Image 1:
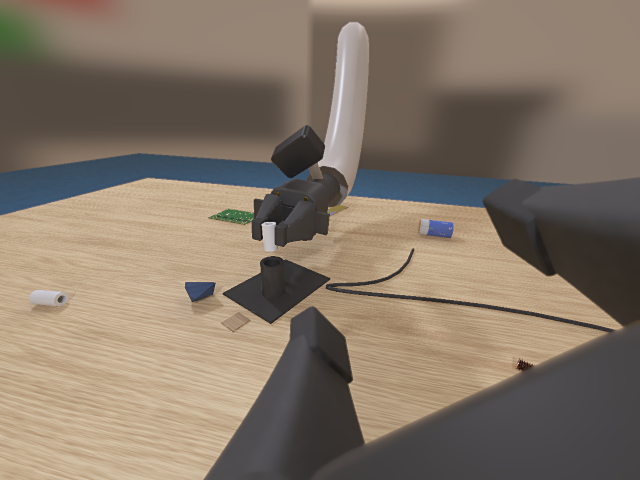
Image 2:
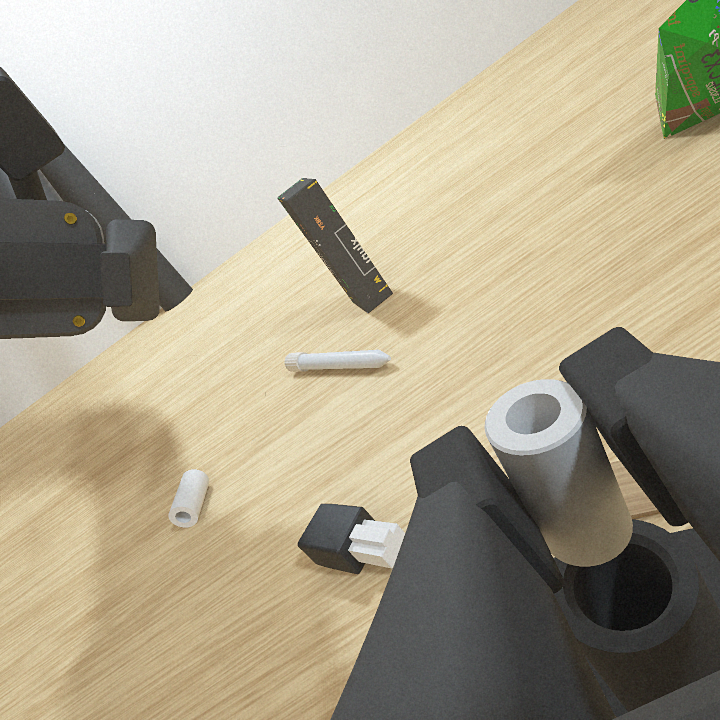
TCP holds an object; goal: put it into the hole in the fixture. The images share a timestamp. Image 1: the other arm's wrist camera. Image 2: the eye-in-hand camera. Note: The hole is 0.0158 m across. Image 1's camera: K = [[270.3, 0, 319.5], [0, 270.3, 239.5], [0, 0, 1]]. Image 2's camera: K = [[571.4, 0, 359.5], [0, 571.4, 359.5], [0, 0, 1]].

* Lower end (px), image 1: (271, 248)
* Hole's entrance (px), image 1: (272, 261)
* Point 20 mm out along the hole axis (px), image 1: (271, 243)
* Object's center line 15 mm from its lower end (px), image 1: (269, 234)
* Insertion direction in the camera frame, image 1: [-0.04, 0.91, 0.42]
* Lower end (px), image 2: (585, 526)
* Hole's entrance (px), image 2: (617, 580)
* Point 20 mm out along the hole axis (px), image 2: (571, 507)
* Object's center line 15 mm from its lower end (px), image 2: (556, 465)
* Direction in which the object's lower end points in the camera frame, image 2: [0.47, 0.73, 0.50]
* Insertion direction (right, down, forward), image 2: [0.55, 0.72, 0.44]
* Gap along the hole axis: 14.5 mm
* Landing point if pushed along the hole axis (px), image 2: (617, 578)
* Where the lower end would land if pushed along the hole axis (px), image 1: (271, 261)

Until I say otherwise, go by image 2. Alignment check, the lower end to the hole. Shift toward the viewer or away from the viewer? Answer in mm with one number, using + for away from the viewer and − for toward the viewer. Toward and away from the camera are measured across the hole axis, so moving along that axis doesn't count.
-0.3

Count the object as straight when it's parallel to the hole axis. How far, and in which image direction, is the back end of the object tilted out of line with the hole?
4.8° to the right

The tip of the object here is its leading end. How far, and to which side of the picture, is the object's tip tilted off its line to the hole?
4.8° to the left

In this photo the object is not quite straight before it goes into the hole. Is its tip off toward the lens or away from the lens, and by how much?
Away from the lens, 3.4°

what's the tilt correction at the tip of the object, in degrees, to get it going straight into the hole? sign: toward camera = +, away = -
+3.4°

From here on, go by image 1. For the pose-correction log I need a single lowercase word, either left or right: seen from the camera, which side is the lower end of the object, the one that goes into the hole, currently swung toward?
right

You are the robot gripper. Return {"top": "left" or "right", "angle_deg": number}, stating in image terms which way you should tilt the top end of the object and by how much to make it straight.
{"top": "right", "angle_deg": 2.6}
